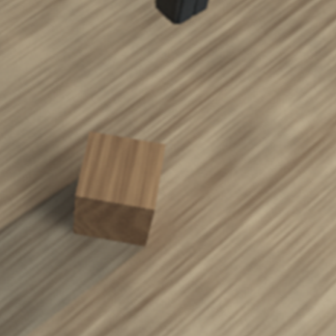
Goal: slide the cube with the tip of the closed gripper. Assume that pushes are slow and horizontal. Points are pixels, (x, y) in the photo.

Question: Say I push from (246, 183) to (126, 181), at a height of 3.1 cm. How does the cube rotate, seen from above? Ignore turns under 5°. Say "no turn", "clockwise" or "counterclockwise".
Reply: no turn

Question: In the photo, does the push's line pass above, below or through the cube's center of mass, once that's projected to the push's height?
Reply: Through it

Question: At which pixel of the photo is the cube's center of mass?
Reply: (118, 190)

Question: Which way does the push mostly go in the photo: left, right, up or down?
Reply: left
